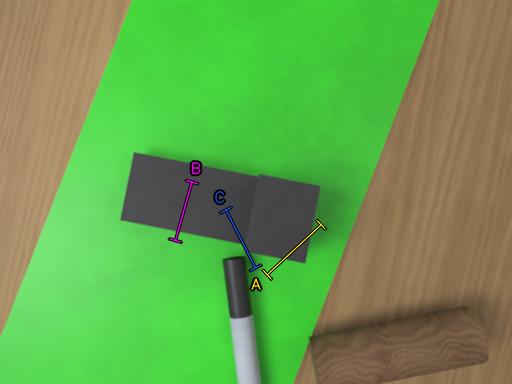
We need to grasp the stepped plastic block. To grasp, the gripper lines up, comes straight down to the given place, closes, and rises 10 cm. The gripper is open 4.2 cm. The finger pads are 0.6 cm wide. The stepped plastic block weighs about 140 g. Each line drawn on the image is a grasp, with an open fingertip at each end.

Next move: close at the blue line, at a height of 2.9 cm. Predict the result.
A finger catches its edge, and pushes it aside.
